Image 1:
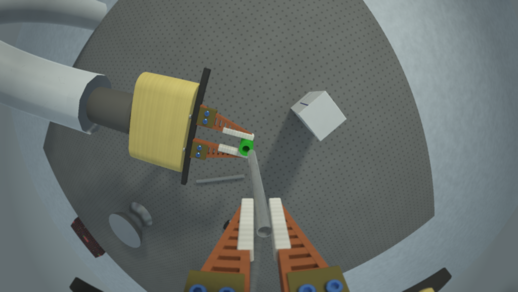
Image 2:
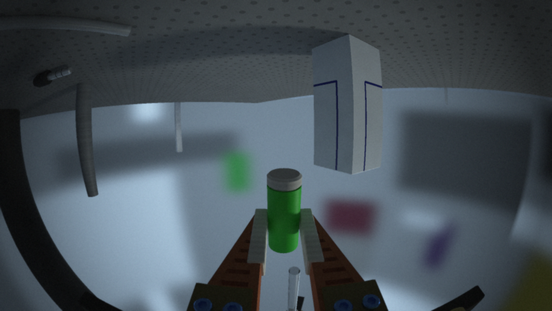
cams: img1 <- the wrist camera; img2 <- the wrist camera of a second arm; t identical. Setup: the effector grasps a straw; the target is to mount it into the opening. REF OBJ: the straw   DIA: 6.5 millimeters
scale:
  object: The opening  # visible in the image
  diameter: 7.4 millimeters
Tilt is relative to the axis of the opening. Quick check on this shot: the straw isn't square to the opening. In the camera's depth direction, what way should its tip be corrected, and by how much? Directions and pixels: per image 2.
Away from the camera, 4°

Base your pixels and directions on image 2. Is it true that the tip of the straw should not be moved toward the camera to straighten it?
Yes

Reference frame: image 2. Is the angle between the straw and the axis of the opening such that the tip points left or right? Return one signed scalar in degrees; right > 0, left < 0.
-1

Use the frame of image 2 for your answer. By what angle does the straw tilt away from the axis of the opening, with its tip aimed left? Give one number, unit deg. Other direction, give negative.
1

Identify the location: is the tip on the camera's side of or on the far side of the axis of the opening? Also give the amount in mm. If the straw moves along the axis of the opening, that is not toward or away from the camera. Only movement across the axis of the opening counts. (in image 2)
far side, 4.5 mm

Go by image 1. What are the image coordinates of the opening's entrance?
x=246, y=149

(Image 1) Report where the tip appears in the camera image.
x=251, y=153

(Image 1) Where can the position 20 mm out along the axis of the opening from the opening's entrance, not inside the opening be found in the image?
x=245, y=157

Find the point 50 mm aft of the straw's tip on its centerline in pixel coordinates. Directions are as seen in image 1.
x=256, y=183

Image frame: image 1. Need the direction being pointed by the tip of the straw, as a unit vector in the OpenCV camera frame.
[-0.10, -0.31, 0.94]

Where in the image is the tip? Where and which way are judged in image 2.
x=294, y=270

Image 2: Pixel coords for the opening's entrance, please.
x=283, y=243

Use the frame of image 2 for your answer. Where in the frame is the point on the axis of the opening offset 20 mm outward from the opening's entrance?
x=282, y=270

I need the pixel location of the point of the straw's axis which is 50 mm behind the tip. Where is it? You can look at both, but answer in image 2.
x=291, y=308

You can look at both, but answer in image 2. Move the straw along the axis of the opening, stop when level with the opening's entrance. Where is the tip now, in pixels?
x=296, y=238

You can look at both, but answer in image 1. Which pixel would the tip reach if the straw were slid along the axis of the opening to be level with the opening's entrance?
x=251, y=143
